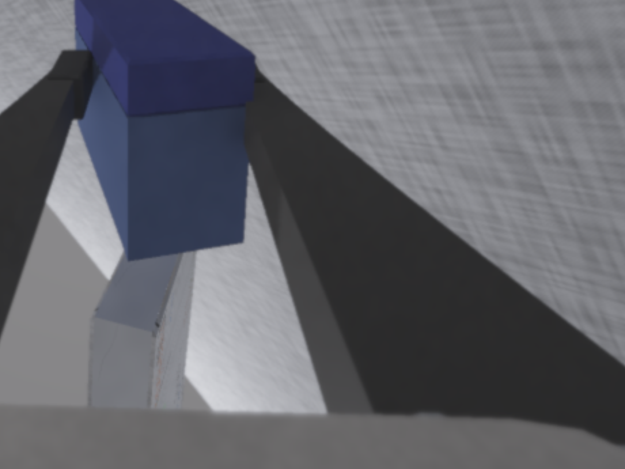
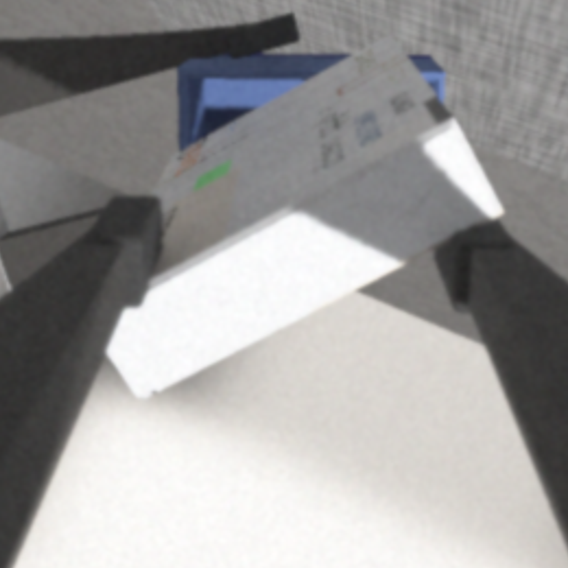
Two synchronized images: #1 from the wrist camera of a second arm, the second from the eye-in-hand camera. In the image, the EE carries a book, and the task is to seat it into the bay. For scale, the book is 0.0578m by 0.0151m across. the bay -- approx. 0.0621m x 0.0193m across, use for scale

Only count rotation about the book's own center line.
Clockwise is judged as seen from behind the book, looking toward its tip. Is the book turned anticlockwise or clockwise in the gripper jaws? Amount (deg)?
anticlockwise, 29.9°
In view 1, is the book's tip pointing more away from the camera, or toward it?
toward
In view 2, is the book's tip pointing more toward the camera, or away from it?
away
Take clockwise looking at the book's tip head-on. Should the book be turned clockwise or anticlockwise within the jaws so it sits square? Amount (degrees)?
anticlockwise, 29.9°
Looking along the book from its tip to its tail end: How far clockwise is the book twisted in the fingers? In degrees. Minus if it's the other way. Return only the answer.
29.9
